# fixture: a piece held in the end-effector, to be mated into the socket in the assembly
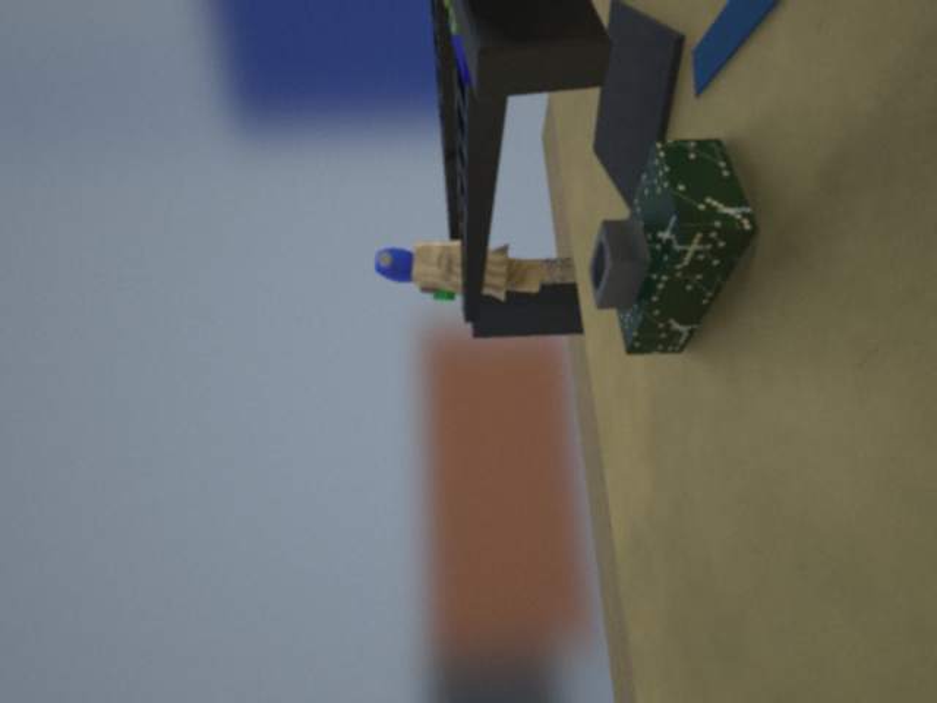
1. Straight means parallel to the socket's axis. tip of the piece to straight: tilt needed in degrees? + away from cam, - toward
+5.2°
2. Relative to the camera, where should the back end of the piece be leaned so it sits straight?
Toward the camera
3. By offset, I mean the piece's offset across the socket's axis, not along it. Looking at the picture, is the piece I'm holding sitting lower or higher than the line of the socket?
lower
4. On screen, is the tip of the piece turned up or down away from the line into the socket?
down
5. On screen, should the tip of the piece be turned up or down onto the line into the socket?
up
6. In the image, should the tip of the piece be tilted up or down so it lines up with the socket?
up
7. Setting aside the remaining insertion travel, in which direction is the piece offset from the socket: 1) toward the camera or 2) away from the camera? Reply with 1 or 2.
2
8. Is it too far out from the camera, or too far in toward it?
Too far out from the camera, 3.1 mm.
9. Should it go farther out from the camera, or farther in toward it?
Farther in toward the camera, 3.1 mm.
